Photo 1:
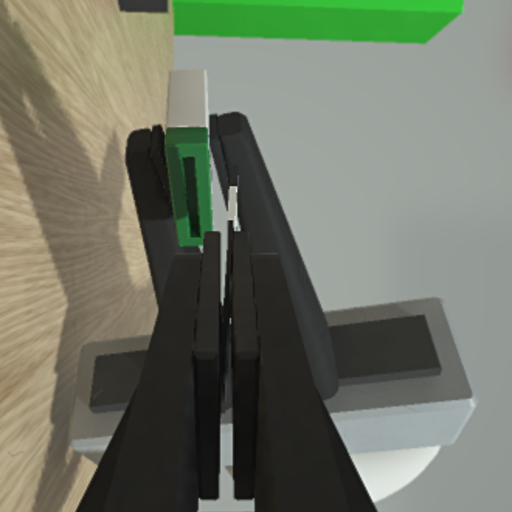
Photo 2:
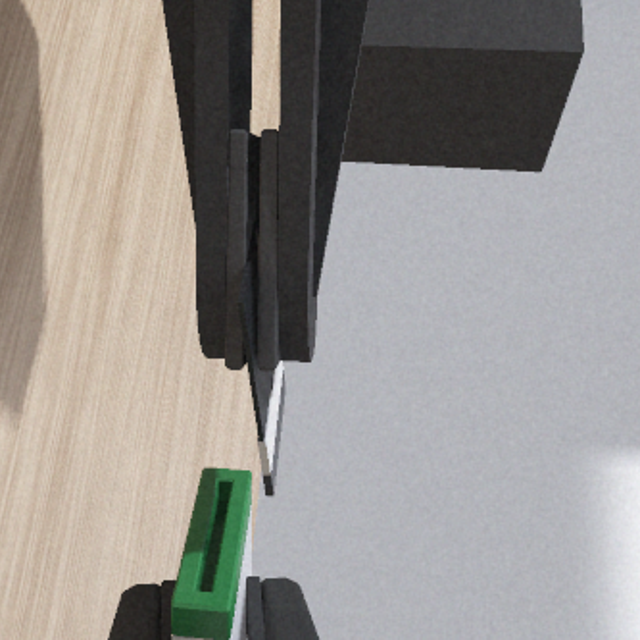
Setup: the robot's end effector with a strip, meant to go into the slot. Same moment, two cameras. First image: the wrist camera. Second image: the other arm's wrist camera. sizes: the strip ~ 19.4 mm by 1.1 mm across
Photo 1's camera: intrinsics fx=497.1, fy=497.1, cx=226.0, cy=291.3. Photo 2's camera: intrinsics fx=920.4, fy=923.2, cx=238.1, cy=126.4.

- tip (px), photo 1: (234, 204)
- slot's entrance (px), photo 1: (191, 201)
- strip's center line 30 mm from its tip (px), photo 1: (223, 380)
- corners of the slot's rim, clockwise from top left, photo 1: (181, 158), (193, 157), (200, 238), (190, 238)
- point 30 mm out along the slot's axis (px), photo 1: (190, 336)
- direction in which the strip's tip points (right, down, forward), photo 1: [0.06, -0.89, 0.45]
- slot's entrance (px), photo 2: (215, 530)
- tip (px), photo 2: (276, 438)
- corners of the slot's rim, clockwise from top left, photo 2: (218, 478), (232, 479), (211, 590), (195, 588)
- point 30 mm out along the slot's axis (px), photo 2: (211, 338)
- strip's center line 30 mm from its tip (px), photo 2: (252, 267)
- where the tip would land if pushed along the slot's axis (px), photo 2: (275, 494)
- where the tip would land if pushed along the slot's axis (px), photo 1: (231, 166)
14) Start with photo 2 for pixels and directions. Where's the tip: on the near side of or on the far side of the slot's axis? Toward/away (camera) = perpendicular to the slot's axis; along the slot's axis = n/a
far side
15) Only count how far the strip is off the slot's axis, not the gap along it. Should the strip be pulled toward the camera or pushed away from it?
pulled
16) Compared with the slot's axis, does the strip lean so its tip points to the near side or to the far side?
far side
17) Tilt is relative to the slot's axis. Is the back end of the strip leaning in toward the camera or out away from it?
toward
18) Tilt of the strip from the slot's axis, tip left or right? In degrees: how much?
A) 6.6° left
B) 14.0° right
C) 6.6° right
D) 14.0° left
C
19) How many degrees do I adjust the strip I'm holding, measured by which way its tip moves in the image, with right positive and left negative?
-6.6°
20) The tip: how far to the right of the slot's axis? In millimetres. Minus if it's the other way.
8.5
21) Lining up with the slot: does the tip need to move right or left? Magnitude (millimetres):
left, 8.5 mm
